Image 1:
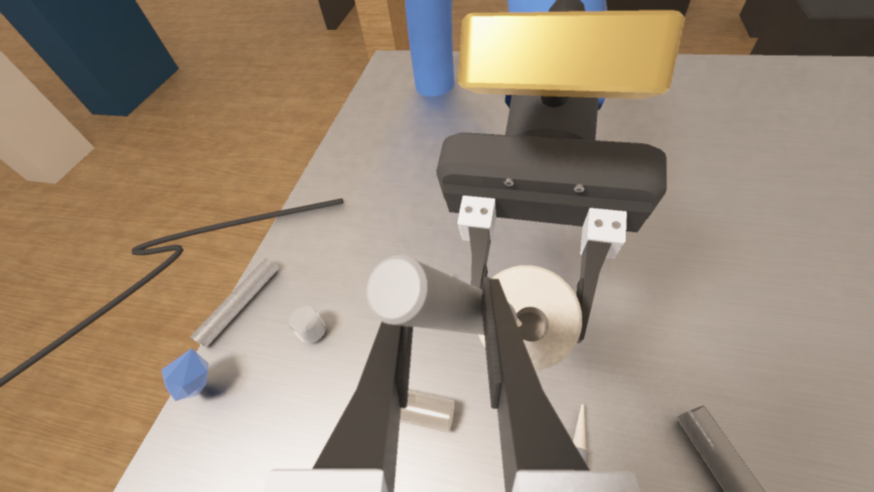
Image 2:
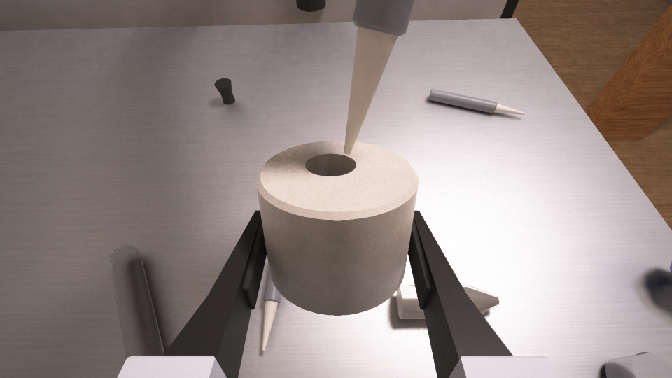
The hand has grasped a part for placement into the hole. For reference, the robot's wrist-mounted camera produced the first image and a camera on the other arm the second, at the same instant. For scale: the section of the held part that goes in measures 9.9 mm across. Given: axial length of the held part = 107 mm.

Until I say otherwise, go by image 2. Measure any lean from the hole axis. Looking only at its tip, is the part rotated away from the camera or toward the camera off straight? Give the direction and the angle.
Toward the camera, 2°
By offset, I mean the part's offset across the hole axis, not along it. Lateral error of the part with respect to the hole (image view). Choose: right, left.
Right
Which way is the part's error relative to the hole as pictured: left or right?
Right
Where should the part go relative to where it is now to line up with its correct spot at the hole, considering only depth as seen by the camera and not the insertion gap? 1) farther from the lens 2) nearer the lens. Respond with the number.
2
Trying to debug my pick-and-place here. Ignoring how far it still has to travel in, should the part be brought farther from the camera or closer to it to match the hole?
Closer
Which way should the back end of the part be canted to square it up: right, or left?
It should be canted left.
